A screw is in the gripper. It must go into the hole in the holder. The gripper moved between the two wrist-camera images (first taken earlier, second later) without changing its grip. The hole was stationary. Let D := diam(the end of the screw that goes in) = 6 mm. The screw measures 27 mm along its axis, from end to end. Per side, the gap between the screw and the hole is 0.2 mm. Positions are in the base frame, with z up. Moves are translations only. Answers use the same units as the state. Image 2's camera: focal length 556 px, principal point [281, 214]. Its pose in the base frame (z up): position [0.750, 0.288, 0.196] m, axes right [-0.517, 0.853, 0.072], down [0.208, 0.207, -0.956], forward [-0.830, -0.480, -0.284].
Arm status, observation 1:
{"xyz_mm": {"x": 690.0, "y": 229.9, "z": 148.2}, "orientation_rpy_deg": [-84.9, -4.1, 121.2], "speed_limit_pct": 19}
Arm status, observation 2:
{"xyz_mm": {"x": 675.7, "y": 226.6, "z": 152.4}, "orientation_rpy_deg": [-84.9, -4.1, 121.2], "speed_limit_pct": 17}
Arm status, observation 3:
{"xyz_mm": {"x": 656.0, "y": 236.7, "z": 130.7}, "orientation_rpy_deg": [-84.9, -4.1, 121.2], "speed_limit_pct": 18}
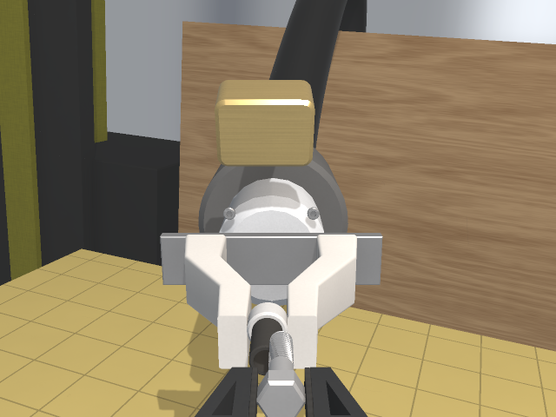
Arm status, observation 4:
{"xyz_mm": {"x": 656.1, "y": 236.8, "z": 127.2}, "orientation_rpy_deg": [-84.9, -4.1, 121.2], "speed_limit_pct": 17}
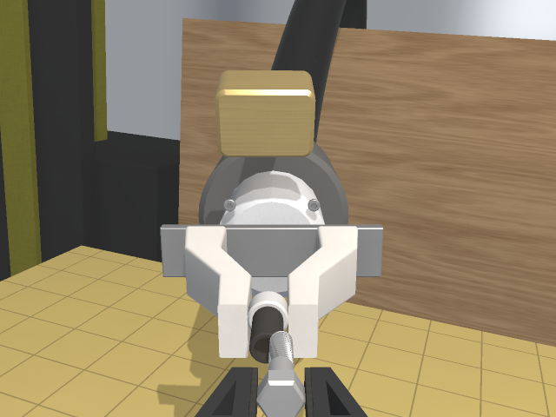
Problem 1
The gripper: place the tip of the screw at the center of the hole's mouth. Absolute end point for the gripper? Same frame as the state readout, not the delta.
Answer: {"x": 657.9, "y": 233.7, "z": 124.6}
